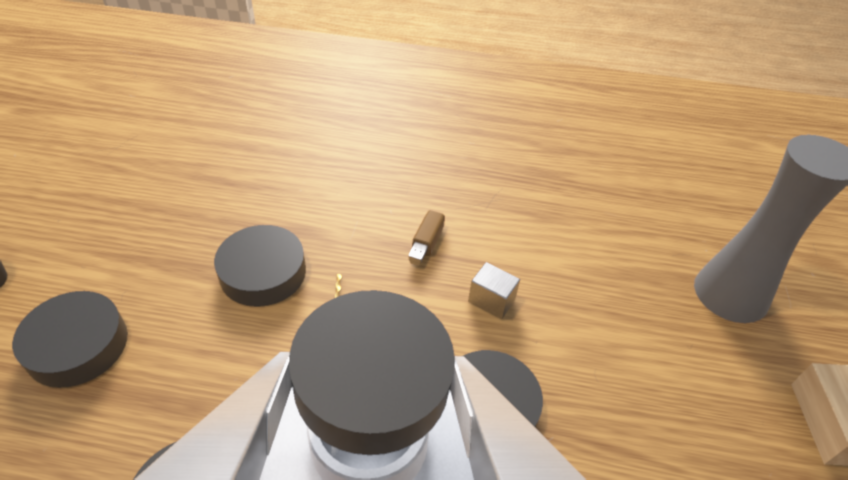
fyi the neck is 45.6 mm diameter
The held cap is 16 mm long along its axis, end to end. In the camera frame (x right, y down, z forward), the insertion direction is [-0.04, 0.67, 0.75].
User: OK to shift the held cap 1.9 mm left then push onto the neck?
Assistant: No. Tilt the held cap's top 2° left, pivoting on its leading end. Then make that move, and slide it straight on.
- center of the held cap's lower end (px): [371, 380]
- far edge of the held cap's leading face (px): [368, 316]
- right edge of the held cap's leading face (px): [448, 376]
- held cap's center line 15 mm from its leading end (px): [372, 356]
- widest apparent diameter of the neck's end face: 119 px
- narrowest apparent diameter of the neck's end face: 109 px
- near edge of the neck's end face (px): [370, 478]
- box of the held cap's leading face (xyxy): [292, 316, 449, 455]
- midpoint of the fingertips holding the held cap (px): [372, 369]
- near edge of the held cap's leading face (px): [375, 455]
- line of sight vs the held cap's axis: 30°
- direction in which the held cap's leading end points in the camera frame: [-0.08, 0.66, 0.74]
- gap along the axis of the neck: 28.7 mm
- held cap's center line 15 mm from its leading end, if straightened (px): [371, 356]
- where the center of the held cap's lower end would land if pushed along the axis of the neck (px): [373, 419]
